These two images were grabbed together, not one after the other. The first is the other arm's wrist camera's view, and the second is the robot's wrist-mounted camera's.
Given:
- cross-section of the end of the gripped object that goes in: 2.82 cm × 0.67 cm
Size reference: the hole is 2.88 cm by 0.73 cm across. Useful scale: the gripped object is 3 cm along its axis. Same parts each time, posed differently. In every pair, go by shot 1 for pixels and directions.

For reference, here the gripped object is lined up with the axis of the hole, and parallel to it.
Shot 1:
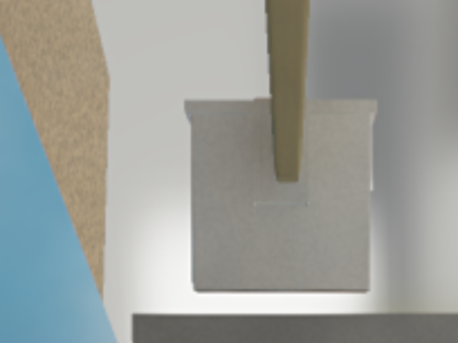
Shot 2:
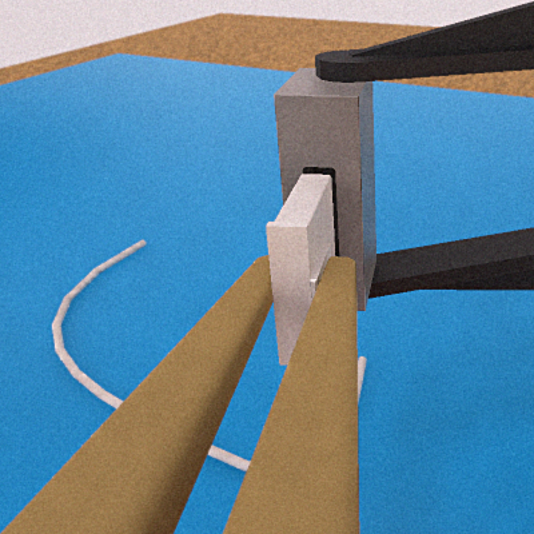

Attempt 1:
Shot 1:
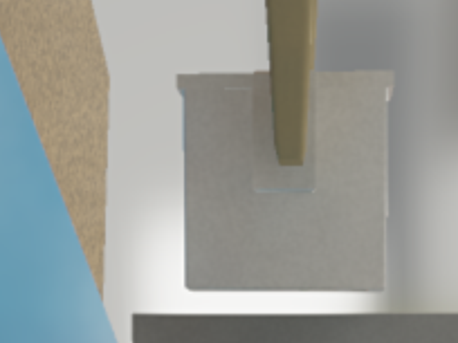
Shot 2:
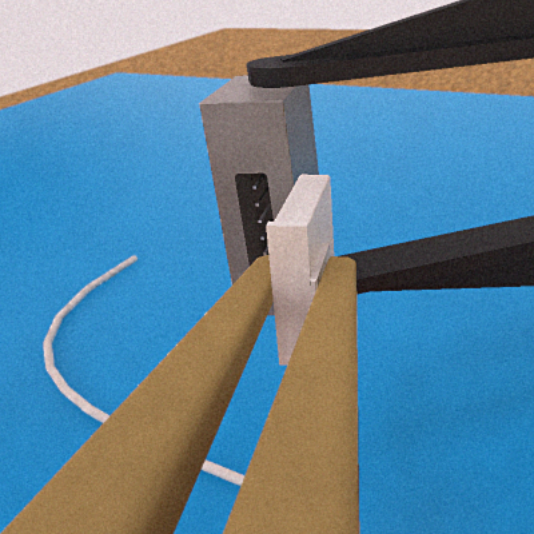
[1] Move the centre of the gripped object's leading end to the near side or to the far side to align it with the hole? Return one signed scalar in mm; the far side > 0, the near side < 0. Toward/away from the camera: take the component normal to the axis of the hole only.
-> 14
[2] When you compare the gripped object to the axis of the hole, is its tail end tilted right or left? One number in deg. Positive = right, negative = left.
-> 0
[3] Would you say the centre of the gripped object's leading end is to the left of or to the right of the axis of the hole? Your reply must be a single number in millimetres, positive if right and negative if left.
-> 1
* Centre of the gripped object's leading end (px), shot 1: (285, 291)
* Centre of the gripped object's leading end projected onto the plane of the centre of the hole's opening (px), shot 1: (285, 311)
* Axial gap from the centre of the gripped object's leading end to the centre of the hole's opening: 3 mm
